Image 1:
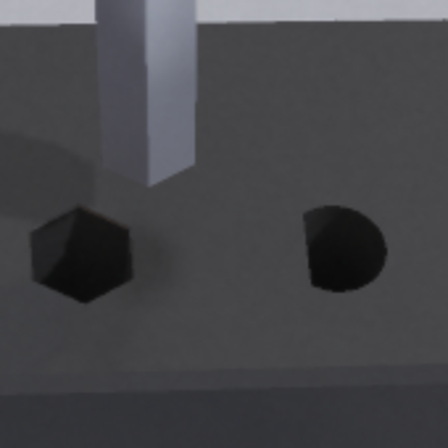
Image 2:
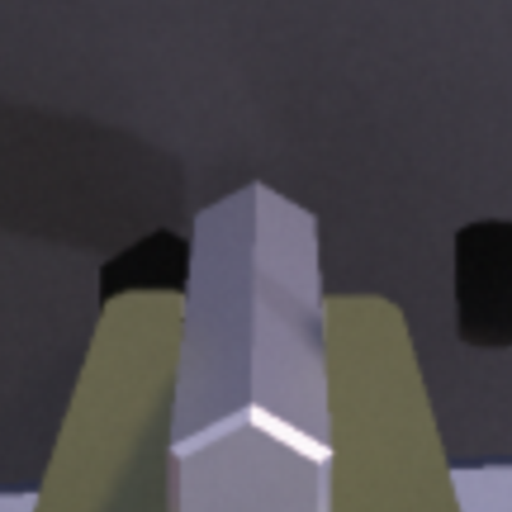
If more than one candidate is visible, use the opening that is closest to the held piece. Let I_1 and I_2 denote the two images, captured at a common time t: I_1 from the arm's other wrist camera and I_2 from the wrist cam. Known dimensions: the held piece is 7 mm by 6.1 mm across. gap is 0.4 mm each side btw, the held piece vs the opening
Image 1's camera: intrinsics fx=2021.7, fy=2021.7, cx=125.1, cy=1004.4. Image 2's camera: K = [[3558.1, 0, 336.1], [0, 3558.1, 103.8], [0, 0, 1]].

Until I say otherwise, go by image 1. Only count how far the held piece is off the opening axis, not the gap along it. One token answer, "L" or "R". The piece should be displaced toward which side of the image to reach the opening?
L
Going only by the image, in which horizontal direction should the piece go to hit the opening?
Leftward
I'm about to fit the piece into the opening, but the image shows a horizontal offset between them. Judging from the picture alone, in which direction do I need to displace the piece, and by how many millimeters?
Left, 3.9 mm.
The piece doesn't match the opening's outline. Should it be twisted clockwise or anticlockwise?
anticlockwise
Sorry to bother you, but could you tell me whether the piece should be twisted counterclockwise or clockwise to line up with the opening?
Counterclockwise
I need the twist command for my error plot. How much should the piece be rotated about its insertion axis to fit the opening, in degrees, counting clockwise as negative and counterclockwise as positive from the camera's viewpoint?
3°
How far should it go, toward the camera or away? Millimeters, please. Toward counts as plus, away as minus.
+4.4 mm
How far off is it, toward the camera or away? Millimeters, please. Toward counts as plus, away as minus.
-4.4 mm
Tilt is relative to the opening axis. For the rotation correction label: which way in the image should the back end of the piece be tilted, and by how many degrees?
Right, 5°
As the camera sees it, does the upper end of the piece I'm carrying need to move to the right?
Yes
